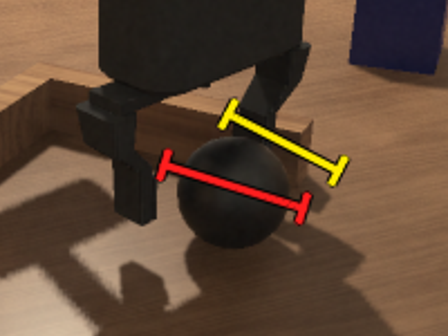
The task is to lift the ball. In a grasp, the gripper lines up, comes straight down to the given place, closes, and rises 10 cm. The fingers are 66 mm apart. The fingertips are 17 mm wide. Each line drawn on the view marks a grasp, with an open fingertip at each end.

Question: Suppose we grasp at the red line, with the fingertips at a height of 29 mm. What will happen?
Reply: It's held firmly, and lifts cleanly.
